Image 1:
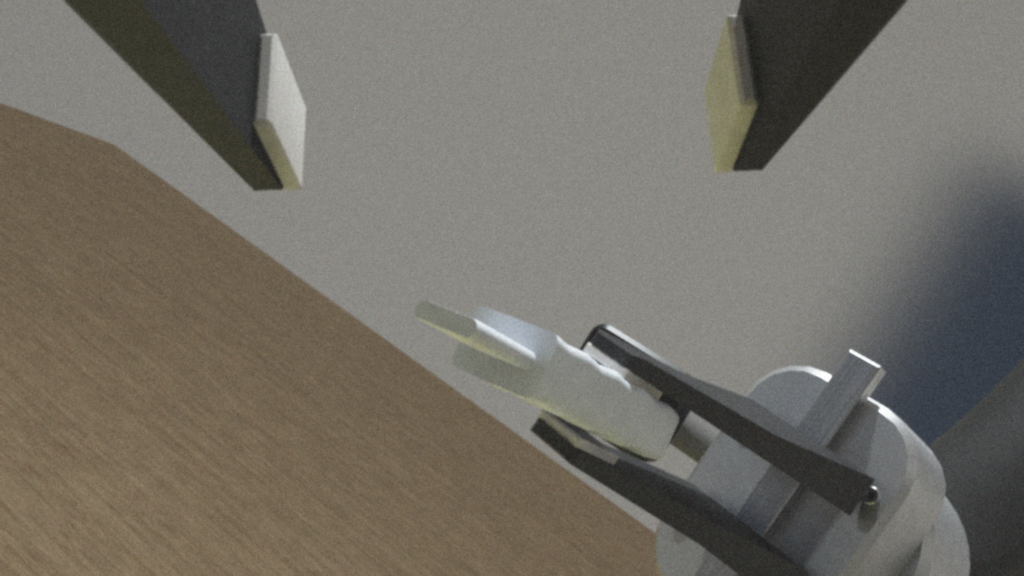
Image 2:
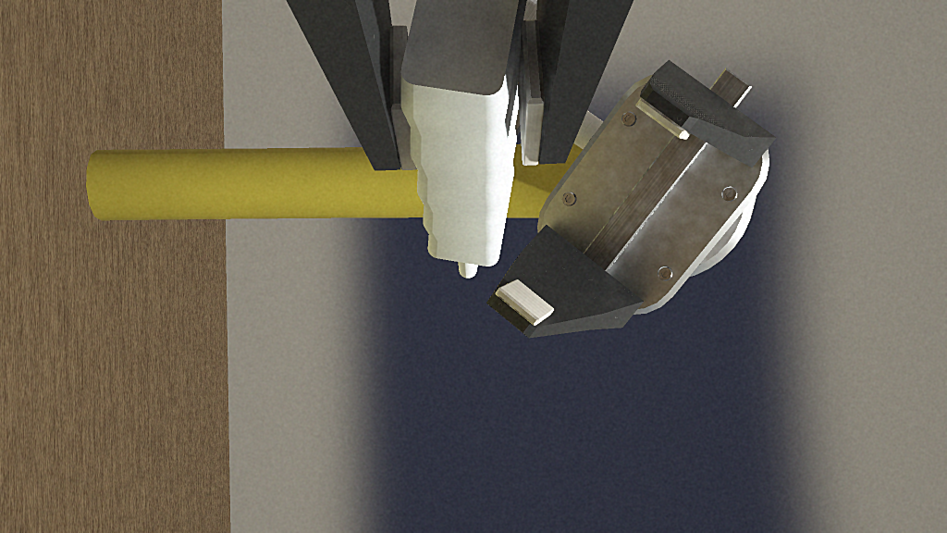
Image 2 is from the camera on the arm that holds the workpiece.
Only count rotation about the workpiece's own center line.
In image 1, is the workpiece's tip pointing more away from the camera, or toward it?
toward
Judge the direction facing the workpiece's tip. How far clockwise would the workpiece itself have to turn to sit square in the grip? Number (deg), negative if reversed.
12
